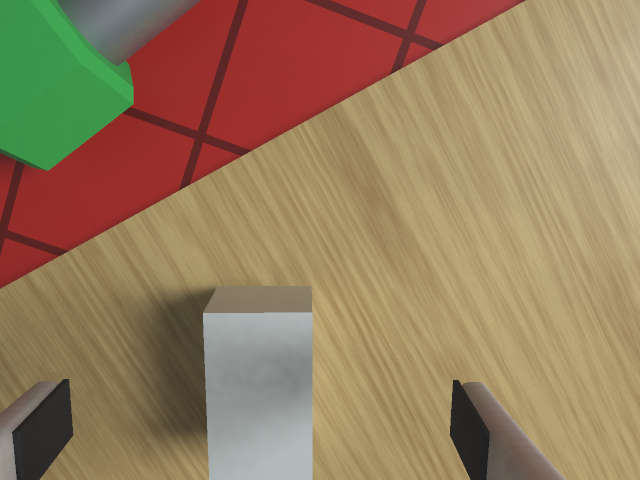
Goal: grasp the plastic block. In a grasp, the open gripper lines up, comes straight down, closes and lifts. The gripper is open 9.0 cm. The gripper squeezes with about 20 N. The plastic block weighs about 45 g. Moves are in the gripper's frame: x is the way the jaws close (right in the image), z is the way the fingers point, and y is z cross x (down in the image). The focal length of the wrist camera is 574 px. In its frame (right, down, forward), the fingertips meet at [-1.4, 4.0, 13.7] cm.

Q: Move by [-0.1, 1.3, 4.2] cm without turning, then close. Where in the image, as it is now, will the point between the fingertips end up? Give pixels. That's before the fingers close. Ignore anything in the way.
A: [270, 380]

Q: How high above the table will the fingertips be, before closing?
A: 2.1 cm

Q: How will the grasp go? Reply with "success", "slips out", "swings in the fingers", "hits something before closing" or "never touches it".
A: success

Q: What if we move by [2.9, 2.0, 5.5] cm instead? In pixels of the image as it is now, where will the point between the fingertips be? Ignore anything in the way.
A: [360, 385]

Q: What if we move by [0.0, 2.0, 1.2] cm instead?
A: [266, 456]

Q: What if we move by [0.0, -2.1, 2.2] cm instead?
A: [268, 297]

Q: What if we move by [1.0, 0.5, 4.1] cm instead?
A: [305, 357]

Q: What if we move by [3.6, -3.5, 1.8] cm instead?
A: [407, 247]
